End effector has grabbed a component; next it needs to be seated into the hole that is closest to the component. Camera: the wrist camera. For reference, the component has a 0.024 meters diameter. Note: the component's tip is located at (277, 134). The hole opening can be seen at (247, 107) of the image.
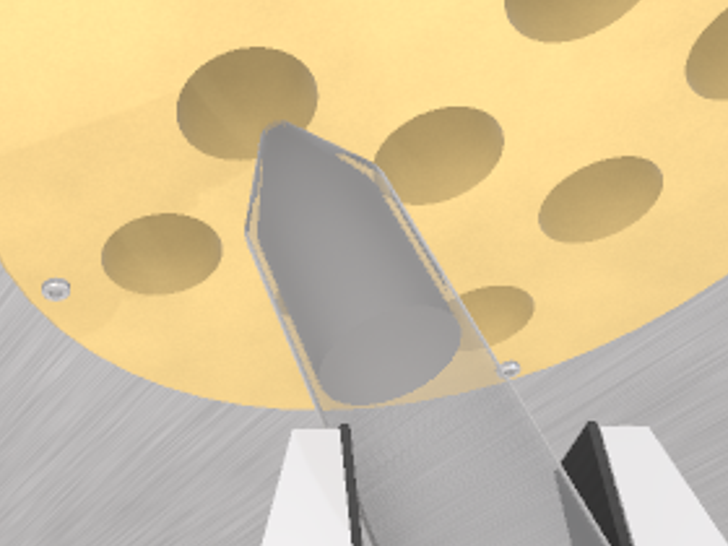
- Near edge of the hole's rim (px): (233, 50)
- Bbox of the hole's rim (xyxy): [176, 47, 317, 160]
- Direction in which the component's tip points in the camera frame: [-0.23, -0.71, 0.67]
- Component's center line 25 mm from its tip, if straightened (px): (303, 241)
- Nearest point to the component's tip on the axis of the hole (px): (252, 128)
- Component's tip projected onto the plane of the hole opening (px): (271, 113)
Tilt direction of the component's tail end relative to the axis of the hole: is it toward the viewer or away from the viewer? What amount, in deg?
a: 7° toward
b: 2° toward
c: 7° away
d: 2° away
b
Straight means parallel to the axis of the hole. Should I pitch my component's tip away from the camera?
No.
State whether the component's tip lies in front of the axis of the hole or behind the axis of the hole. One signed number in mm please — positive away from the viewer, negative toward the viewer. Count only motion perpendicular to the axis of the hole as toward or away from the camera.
+2.9
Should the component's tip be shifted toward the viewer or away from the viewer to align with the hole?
Toward
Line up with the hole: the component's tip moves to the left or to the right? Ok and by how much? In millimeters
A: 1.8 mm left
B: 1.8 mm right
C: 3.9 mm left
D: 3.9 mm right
C
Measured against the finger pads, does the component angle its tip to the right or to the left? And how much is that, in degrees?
14° left
